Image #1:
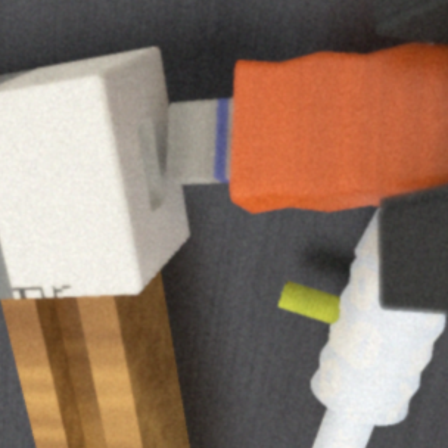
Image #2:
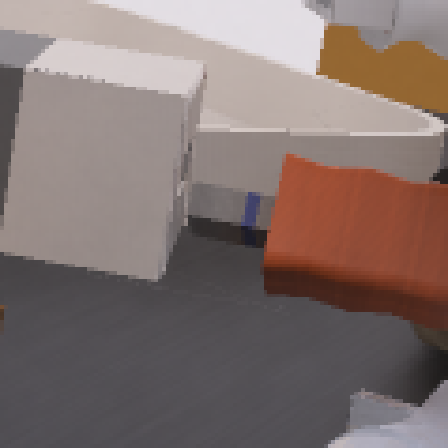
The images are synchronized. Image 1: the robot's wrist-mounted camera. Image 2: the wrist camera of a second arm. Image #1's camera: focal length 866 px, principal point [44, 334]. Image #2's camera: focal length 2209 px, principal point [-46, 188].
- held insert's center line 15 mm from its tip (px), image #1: [316, 136]
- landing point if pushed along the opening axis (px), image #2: [179, 206]
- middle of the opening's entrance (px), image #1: [151, 165]
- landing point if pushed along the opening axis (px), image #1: [161, 145]
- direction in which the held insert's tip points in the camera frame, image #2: [-0.96, -0.19, 0.21]
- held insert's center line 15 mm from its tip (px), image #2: [349, 239]
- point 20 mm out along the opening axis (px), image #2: [398, 204]
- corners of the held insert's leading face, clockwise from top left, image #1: [169, 105], [178, 112], [175, 182], [165, 177]
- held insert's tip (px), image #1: [172, 144]
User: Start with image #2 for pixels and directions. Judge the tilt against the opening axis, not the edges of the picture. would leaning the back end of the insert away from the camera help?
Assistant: yes
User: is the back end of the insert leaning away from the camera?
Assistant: no
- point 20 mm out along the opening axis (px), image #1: [350, 142]
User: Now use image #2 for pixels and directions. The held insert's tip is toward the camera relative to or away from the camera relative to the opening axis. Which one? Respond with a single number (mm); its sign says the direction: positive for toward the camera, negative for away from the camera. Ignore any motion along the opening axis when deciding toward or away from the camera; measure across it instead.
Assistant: -2
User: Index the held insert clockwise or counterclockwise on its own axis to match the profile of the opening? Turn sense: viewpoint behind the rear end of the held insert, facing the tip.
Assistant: counterclockwise
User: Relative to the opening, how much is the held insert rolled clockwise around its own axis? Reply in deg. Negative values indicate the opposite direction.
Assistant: 26
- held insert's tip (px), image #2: [192, 208]
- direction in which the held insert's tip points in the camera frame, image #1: [-0.89, -0.04, 0.45]
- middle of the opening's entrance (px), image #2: [185, 167]
